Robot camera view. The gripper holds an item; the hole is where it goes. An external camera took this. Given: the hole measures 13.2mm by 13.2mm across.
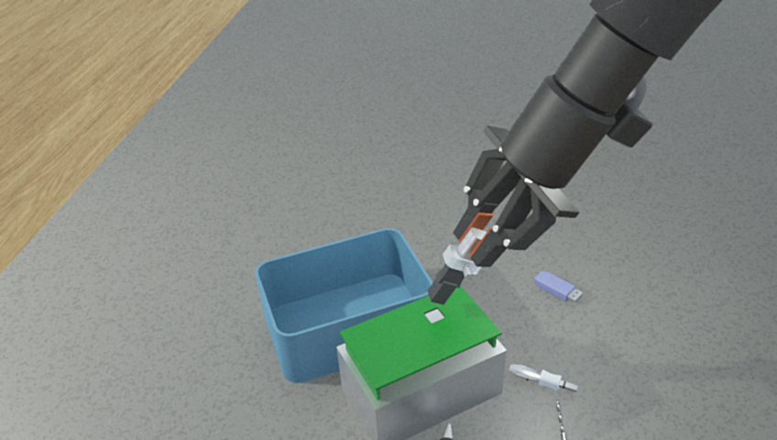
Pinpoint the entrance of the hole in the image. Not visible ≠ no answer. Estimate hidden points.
x=434, y=314
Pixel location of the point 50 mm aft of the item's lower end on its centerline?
x=466, y=254
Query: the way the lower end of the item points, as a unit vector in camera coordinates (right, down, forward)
[-0.45, 0.73, 0.51]
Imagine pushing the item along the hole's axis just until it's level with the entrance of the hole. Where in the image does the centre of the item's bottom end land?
x=435, y=309
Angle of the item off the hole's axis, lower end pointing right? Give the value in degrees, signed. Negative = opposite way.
-29
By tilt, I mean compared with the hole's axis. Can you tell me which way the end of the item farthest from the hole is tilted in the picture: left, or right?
Right
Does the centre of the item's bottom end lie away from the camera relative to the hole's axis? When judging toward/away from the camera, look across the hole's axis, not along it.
yes
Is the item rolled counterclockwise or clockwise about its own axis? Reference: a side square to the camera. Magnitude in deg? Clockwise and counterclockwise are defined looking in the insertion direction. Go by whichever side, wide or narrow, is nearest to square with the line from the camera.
counterclockwise, 36 degrees
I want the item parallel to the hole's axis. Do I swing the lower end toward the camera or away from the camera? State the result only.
away
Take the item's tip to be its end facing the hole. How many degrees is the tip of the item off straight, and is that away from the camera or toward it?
5°, toward the camera
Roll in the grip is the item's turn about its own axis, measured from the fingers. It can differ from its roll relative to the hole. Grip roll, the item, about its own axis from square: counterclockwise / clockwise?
clockwise
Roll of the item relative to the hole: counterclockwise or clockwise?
clockwise
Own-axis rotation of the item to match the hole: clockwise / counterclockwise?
counterclockwise
